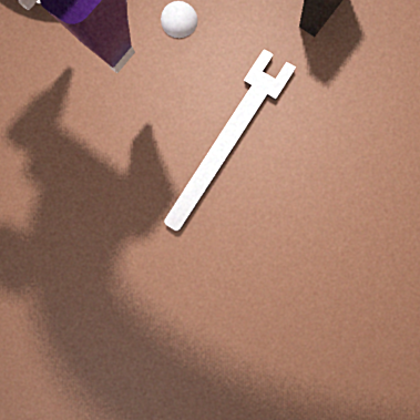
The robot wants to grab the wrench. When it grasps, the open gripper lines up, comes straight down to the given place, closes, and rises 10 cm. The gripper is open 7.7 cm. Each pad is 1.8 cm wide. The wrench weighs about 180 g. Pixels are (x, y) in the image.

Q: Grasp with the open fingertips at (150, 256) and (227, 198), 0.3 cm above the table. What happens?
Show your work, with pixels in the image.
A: Way in: clear.
The fingers overlap it by 0.5 cm from their tips.
They only catch its edge, so the first finger pushes it aside.
Answer: A finger catches its edge, and pushes it aside.
